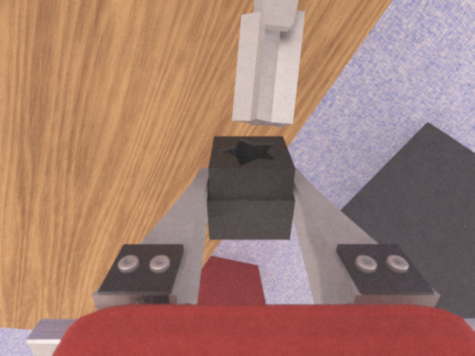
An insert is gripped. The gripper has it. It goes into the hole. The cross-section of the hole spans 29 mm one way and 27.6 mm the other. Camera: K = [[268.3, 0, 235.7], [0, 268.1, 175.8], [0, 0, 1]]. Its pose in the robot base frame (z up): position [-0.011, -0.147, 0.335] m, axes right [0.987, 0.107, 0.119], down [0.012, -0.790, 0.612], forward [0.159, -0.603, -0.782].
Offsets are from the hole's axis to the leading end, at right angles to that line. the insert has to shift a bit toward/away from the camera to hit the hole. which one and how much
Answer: toward, 3 mm
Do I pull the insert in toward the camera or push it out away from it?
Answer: Pull it in toward the camera, 3 mm.
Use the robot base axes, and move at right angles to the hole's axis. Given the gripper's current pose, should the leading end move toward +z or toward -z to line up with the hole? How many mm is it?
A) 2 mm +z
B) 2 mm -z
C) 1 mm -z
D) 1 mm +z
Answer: A
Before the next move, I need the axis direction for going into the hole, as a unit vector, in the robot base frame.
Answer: [0.09, -0.99, 0.12]
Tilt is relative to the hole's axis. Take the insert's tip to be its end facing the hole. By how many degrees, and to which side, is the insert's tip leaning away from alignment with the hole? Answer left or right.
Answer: 3 degrees, left
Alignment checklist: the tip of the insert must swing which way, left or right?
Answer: right
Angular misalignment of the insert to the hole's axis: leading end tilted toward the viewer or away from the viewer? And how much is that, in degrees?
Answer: toward, 26°
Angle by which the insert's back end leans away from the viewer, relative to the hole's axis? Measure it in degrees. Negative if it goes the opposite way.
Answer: 26
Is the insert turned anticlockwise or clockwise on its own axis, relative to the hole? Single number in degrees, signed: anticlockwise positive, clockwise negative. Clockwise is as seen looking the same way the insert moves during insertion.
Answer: 0
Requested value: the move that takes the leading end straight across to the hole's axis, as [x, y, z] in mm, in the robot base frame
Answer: [-6.4, -0.4, 1.9]
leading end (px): (263, 123)
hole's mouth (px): (250, 150)
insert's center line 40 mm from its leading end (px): (272, 36)
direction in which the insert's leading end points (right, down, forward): [-0.09, 0.99, 0.09]
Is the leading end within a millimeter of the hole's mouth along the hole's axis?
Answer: no
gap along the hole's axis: 13 mm
